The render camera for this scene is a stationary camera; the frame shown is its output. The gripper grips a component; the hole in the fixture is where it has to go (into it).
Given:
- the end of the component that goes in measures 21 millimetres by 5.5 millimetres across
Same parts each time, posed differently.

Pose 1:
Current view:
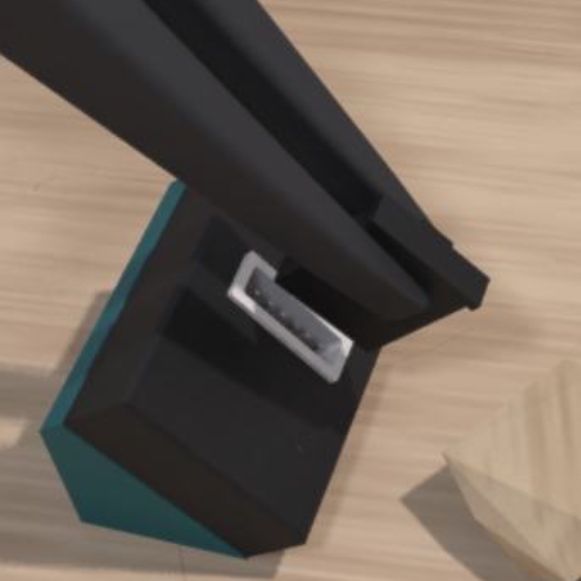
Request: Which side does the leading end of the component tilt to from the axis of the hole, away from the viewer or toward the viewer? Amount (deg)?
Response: away, 4°
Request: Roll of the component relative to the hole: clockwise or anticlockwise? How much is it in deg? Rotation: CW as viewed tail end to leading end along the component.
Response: 0°
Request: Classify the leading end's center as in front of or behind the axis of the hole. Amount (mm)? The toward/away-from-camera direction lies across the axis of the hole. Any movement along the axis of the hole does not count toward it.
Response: 0 mm
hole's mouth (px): (294, 317)

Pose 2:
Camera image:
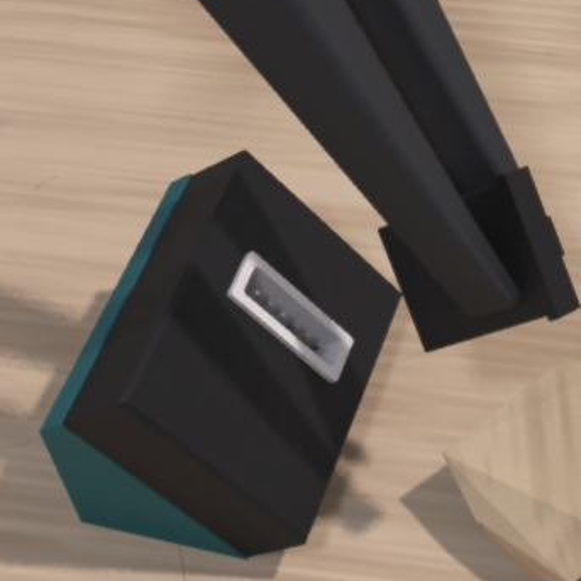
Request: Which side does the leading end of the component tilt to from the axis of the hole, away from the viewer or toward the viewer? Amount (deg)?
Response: away, 1°
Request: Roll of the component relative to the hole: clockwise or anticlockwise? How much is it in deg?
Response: clockwise, 35°
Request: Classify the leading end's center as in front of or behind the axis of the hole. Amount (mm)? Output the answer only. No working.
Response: behind, 1 mm
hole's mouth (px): (294, 317)

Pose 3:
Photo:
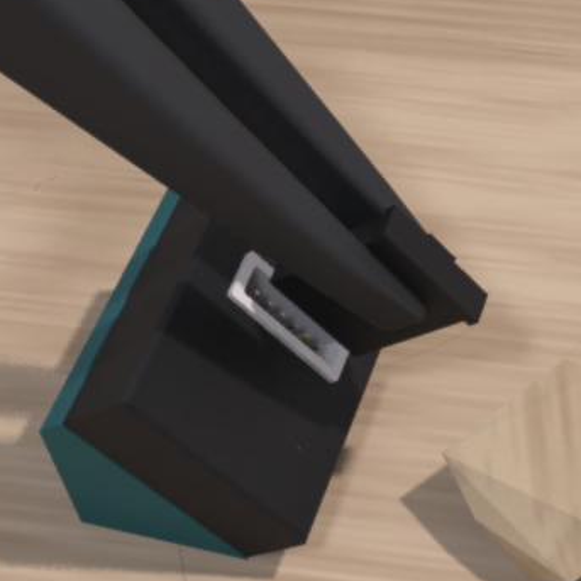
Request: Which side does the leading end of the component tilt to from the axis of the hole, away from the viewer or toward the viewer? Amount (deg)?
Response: 0°
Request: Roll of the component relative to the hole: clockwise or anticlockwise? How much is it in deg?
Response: 0°
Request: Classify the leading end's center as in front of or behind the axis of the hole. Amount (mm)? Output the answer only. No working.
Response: 0 mm
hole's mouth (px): (294, 317)

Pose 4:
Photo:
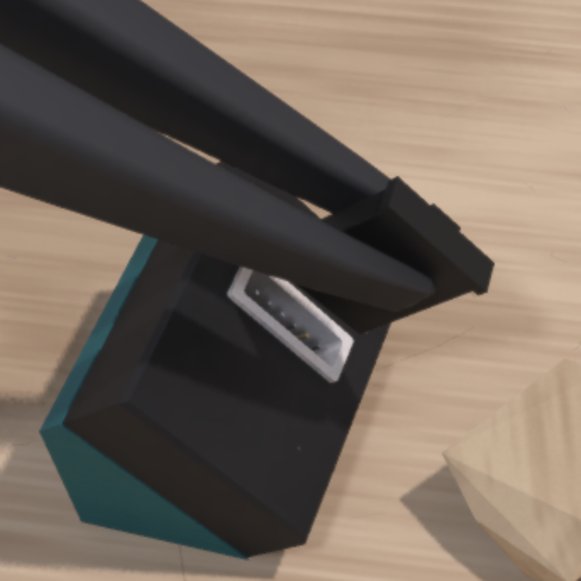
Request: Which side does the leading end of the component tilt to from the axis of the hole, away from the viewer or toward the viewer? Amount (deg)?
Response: toward, 2°
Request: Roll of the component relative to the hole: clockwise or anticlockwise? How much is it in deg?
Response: anticlockwise, 3°
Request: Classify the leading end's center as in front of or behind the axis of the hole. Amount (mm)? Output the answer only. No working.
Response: in front, 2 mm
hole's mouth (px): (294, 317)

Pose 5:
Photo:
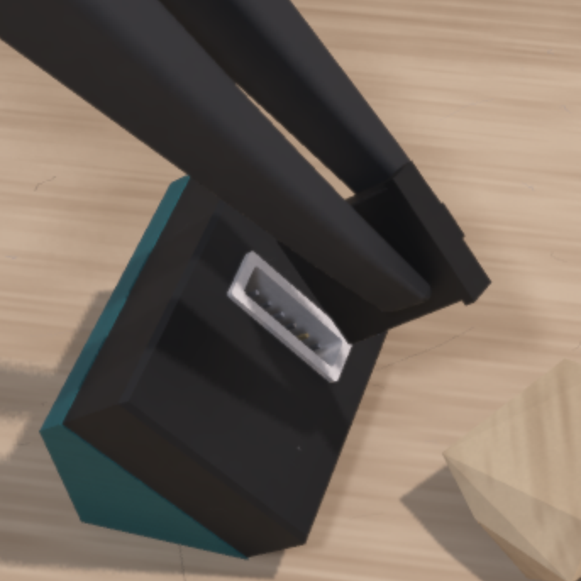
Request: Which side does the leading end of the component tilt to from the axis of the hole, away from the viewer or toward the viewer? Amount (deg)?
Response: toward, 1°
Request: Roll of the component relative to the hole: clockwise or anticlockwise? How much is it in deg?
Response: clockwise, 19°
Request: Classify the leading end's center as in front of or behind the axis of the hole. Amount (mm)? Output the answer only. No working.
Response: in front, 3 mm
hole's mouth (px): (294, 317)

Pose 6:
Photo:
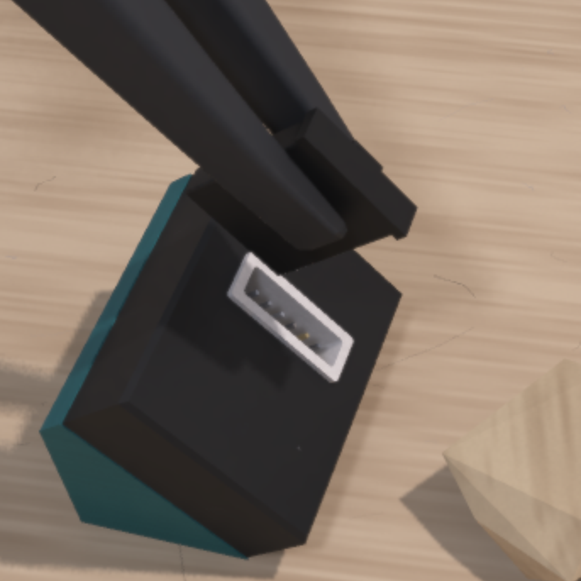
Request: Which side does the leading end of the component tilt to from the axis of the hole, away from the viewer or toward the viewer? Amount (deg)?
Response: toward, 1°
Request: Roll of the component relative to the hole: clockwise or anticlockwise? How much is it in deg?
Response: anticlockwise, 1°
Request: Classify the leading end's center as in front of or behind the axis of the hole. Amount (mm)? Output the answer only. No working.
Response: in front, 13 mm
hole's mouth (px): (294, 317)

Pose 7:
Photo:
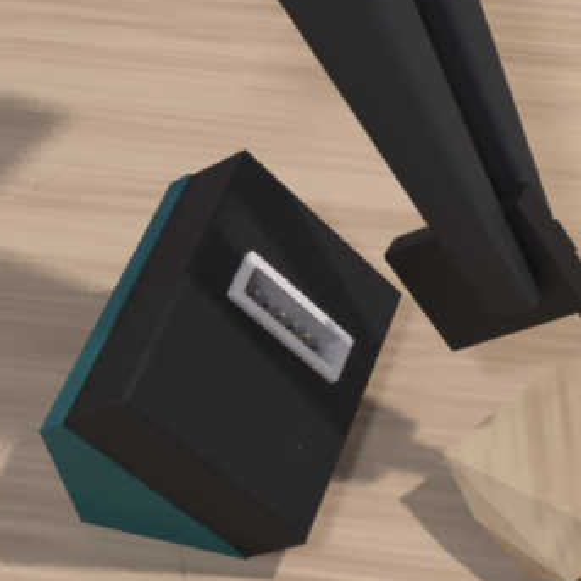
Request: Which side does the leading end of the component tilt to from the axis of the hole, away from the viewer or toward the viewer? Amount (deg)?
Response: toward, 5°
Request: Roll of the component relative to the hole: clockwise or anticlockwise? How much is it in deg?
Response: clockwise, 11°
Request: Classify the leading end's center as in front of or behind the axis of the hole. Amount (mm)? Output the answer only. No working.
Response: behind, 9 mm
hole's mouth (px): (294, 317)
